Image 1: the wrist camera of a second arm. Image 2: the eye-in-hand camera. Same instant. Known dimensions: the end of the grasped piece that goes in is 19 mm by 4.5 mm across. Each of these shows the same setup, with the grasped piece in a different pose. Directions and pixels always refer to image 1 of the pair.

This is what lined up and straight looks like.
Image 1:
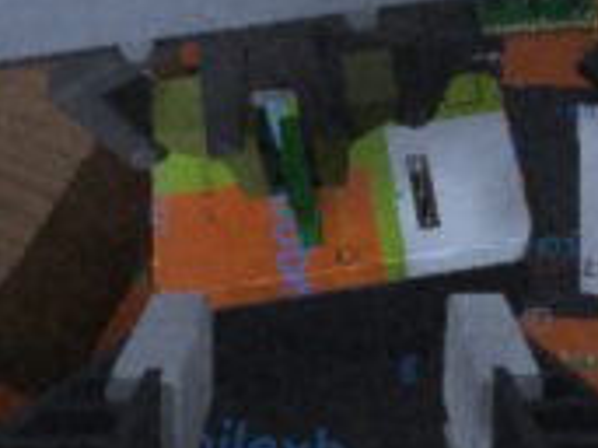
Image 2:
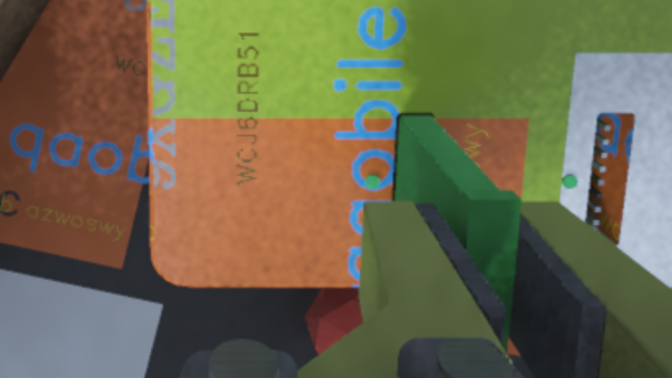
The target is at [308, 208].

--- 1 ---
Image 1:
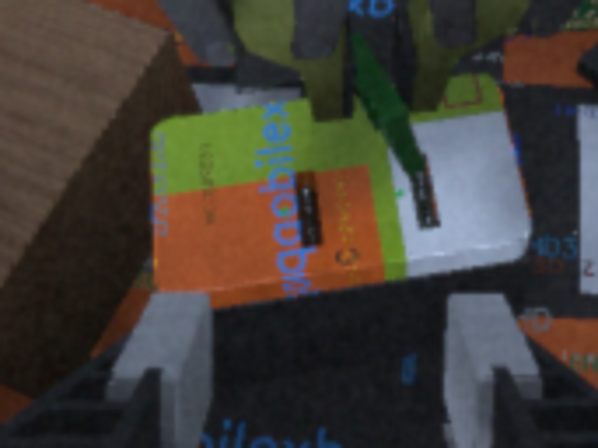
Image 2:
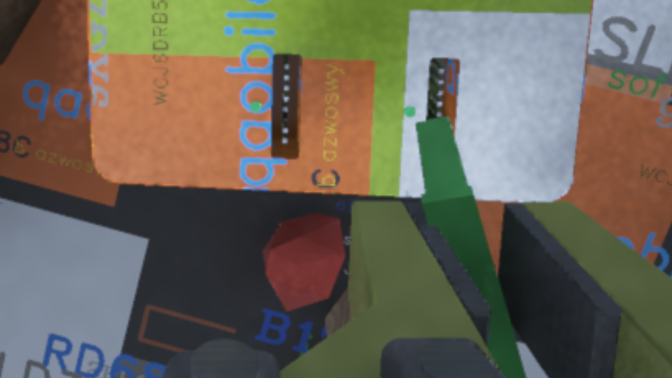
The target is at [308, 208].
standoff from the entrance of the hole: 26.6 mm
